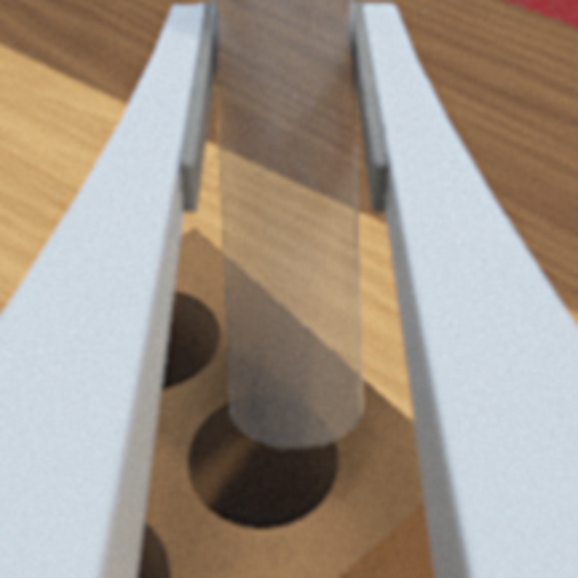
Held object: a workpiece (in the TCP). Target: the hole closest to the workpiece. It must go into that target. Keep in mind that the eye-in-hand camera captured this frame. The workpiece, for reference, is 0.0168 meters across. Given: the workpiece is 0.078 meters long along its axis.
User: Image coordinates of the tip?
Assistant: (296, 412)

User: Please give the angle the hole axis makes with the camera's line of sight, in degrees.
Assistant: 37°

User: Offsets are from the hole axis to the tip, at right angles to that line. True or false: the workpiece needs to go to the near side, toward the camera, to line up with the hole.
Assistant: True

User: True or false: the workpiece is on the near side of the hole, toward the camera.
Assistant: False

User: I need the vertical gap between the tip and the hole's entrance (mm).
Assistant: 6.3 mm

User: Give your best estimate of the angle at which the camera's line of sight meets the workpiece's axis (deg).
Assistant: 58°

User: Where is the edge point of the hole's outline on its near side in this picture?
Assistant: (262, 529)

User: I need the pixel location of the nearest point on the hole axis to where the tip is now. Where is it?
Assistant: (262, 422)

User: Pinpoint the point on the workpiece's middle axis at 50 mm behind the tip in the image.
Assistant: (282, 22)

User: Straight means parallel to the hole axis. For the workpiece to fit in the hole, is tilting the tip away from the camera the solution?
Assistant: Yes

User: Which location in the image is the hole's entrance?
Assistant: (263, 456)

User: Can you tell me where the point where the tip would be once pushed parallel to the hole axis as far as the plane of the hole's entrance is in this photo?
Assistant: (296, 446)

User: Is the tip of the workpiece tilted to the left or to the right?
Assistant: The tip is tilted to the right.

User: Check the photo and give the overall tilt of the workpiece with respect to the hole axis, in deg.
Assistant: 18°
